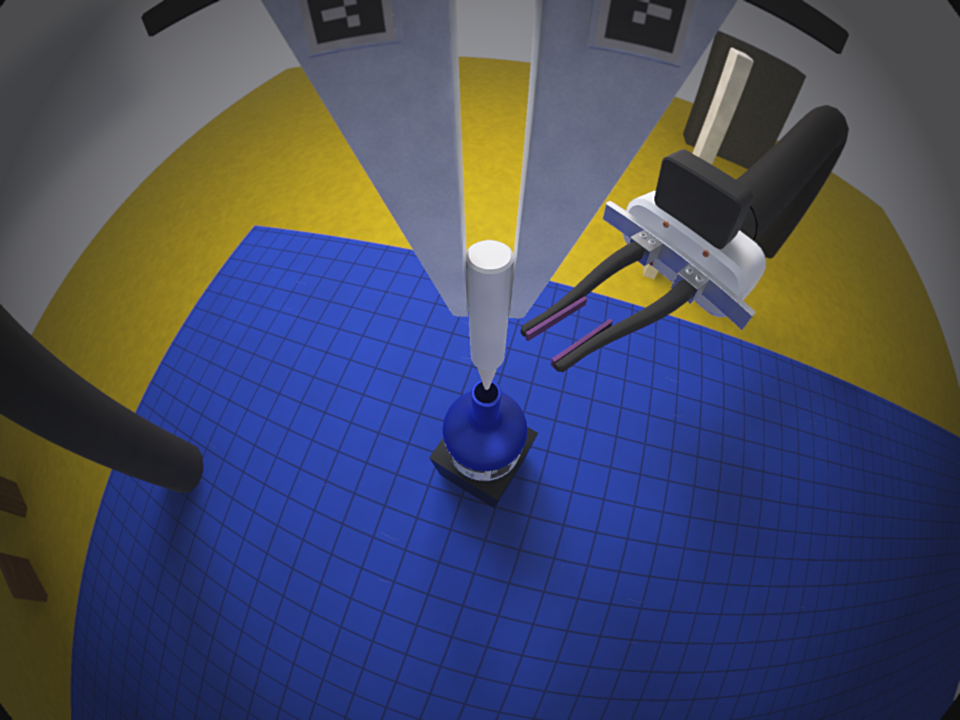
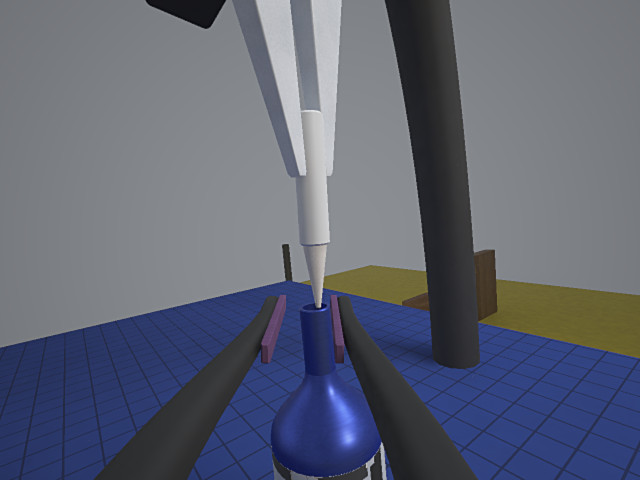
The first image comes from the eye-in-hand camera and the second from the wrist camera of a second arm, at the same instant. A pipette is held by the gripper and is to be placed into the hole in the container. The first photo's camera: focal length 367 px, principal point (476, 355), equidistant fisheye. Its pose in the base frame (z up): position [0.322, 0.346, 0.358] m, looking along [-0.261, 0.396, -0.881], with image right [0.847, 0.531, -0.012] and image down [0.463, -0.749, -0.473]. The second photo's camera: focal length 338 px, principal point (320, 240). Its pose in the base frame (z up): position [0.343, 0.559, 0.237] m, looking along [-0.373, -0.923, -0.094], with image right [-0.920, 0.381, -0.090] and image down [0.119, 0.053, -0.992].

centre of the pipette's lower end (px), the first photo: (486, 387)
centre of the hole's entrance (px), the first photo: (486, 392)
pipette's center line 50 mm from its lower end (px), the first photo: (488, 330)
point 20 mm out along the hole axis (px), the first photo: (486, 375)
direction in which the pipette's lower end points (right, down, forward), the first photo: [0.01, 0.51, 0.86]
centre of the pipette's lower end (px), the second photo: (318, 306)
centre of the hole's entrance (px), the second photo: (314, 306)
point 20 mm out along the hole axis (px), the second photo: (310, 266)
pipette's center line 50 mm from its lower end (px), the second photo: (312, 203)
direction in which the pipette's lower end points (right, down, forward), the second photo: [0.06, 0.99, 0.12]
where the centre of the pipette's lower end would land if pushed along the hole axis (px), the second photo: (318, 307)
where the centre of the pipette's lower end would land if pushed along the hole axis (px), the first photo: (486, 387)
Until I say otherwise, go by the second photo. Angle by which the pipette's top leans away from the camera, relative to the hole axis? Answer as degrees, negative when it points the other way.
-1.3
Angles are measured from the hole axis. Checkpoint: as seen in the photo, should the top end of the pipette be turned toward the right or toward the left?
left
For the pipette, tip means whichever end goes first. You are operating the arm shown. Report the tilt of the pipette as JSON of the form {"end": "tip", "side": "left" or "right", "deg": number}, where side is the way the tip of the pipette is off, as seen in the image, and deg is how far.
{"end": "tip", "side": "left", "deg": 1.9}
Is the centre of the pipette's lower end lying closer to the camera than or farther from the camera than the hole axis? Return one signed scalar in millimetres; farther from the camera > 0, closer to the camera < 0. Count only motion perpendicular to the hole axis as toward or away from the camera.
-1.8
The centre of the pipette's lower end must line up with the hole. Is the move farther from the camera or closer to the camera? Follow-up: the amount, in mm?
farther, 1.8 mm
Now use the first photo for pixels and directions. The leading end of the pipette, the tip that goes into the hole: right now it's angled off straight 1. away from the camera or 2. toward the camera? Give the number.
2
